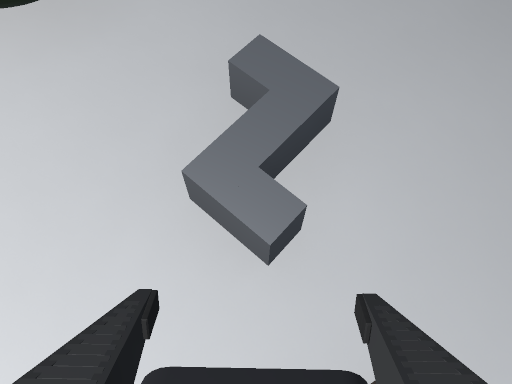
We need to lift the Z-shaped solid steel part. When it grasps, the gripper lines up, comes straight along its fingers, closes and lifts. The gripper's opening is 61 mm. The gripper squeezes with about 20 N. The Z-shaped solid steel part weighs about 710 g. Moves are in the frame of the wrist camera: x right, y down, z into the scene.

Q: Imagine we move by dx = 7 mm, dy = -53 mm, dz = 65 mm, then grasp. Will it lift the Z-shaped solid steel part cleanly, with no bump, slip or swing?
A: No

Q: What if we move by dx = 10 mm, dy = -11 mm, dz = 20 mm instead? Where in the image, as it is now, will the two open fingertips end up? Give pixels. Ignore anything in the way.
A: (200, 253) and (372, 256)

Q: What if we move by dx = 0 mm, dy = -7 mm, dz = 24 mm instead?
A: (173, 264) and (340, 268)

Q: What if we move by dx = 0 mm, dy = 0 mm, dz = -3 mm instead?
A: (157, 301) and (357, 305)

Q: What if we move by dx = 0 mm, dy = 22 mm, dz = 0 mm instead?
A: (159, 368) and (356, 372)

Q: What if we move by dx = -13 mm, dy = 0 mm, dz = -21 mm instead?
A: (93, 318) and (324, 323)

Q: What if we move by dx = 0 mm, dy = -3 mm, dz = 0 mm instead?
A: (158, 288) and (355, 292)
